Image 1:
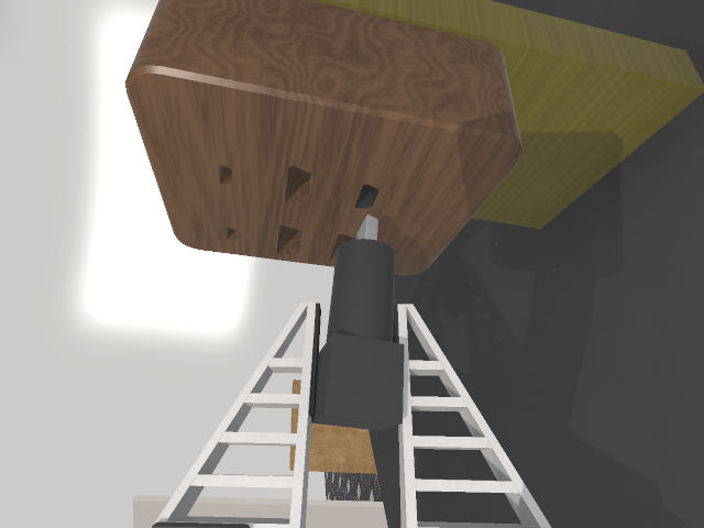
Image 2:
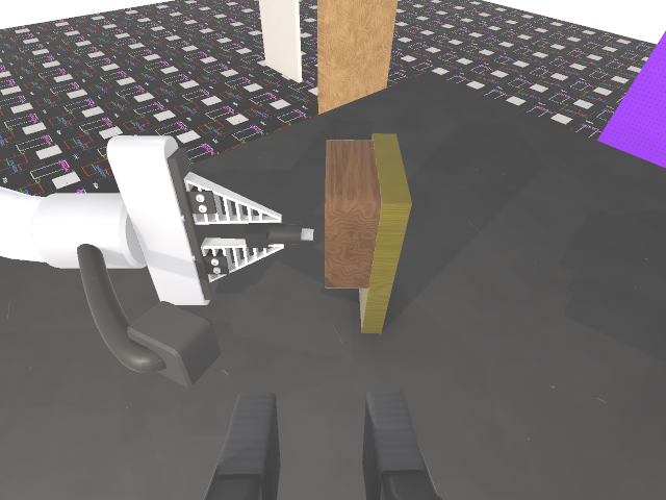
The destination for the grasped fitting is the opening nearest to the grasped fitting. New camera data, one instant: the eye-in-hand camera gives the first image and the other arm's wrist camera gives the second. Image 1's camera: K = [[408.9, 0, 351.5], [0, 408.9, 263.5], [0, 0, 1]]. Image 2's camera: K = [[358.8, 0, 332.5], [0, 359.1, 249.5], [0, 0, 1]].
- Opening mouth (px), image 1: (367, 197)
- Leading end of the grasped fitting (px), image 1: (368, 225)
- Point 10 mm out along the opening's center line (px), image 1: (366, 229)
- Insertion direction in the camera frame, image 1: [0.03, -0.89, 0.46]
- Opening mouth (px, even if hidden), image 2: (325, 235)
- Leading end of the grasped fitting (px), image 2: (313, 235)
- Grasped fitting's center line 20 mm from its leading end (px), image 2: (286, 234)
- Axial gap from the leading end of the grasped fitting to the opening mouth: 8.8 mm
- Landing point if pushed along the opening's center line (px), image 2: (325, 235)
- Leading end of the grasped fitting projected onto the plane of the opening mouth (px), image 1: (368, 197)
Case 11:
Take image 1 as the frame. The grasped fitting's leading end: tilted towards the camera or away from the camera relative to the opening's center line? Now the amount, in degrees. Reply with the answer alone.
1 degree away
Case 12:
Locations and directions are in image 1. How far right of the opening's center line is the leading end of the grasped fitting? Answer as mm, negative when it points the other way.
0.4
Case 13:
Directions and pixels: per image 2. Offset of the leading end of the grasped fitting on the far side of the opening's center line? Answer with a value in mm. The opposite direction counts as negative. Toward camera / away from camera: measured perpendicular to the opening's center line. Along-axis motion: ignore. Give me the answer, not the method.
0.2
